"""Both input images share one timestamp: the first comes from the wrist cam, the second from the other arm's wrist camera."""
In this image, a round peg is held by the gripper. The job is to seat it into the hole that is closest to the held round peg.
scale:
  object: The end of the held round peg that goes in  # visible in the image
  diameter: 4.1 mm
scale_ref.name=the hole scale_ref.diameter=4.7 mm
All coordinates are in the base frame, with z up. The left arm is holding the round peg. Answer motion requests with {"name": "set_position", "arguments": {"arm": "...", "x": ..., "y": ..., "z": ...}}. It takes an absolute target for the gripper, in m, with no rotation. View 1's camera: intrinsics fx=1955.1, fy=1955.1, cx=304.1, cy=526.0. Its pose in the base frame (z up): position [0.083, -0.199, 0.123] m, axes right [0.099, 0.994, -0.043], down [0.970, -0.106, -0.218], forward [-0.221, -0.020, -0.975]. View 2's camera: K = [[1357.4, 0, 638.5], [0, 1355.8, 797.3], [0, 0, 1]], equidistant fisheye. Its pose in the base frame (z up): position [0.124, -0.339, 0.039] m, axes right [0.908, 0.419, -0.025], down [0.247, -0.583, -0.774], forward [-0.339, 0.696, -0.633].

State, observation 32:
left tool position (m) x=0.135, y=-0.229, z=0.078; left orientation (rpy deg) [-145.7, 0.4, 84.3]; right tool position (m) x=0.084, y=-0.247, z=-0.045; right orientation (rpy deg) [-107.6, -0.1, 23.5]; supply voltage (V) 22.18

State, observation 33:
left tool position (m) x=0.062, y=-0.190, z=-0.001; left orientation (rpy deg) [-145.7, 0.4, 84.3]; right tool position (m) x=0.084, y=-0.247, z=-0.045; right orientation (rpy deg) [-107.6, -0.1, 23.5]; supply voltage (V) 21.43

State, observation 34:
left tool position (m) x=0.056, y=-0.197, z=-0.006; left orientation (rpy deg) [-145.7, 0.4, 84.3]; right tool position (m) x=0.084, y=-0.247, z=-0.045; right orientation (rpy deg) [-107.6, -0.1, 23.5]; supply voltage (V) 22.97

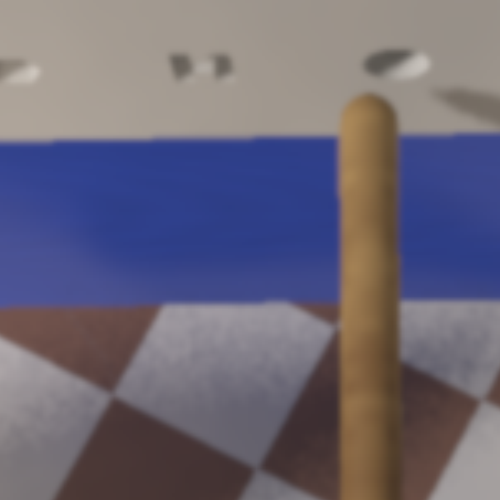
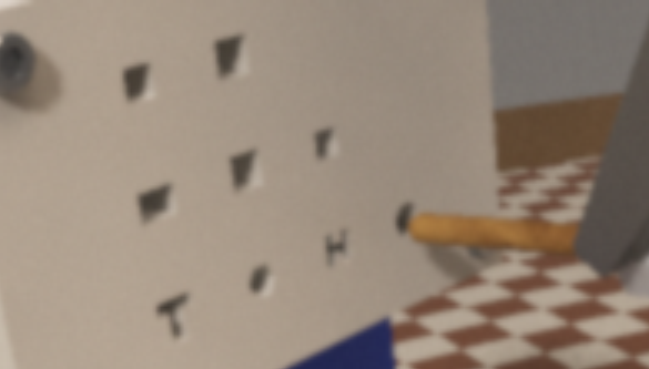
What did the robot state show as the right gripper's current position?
x=0.084, y=-0.247, z=-0.045
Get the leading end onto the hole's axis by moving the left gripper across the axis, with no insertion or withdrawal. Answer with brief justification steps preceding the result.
Now at x=0.056, y=-0.197, z=-0.006
Move by x=0.000, y=0.002, z=0.000
x: 0.056 + 0.000 = 0.056
y: -0.197 + 0.002 = -0.195
z: -0.006 + 0.000 = -0.006
So: {"name": "set_position", "arguments": {"arm": "left", "x": 0.056, "y": -0.195, "z": -0.006}}
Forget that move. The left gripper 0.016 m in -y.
{"name": "set_position", "arguments": {"arm": "left", "x": 0.056, "y": -0.213, "z": -0.006}}
